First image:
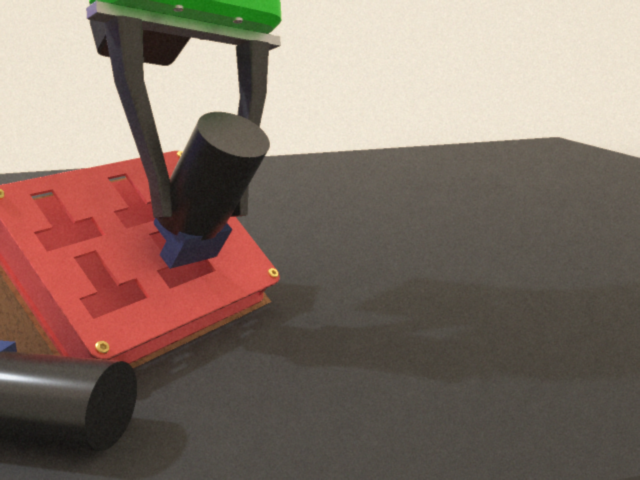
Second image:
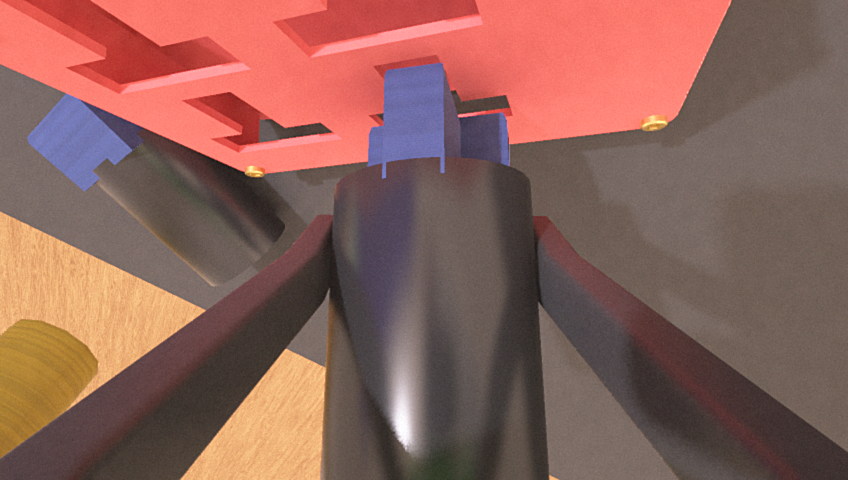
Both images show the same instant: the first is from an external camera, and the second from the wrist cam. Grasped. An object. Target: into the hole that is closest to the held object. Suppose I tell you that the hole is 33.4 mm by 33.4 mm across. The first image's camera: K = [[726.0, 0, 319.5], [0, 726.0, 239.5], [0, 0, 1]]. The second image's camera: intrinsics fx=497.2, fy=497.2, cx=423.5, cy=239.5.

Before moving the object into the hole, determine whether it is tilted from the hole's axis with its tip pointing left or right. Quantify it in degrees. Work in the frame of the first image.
right, 5°

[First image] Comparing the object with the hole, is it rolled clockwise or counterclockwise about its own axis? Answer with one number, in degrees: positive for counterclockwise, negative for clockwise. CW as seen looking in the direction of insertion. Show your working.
Across its tip, its midline runs from (161, 223) to (192, 263)
Matched to the hole, that would run from (159, 223) to (194, 262)
So it's rolled about 5° clockwise
Answer: -5

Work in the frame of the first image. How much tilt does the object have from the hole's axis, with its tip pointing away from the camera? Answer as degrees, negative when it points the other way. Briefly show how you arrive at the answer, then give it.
If it were straight, the object would be seen about 46° from end-on
It's seen about 50° from end-on
Its rear end leans 50 - 46 = 4° away from the camera, so its tip points toward the camera
Answer: -4

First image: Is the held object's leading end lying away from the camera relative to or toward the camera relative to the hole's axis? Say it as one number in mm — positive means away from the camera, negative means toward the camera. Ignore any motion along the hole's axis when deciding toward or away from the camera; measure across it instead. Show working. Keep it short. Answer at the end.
The first image: tip at (176, 242), hole at (175, 255)
The second image: tip at (430, 107), hole at (428, 97)
Let g be the gap along the axis, d the offset away from the first image's camera, and s the offset to the right in the first image
s ≈ -3.1 mm
In the first image it looks 5.7 mm out along the axis: 0.71 g + 0.7 d = 5.7
In the second image it looks 2.2 mm out along the axis: 0.9 g - 0.3 d + 0.31 s = 2.2
Solving: g = 4.7 mm, d = 3.4 mm
Answer: 3.4
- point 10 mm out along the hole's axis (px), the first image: (183, 243)
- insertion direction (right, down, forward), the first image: [-0.53, 0.60, 0.60]
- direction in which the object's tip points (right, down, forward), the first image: [-0.47, 0.69, 0.55]
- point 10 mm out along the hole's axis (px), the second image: (429, 139)
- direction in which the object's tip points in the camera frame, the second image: [0.00, -0.96, 0.27]
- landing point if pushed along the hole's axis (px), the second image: (430, 87)
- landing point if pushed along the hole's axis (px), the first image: (173, 248)

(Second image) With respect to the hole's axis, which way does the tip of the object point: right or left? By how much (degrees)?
right, 1°
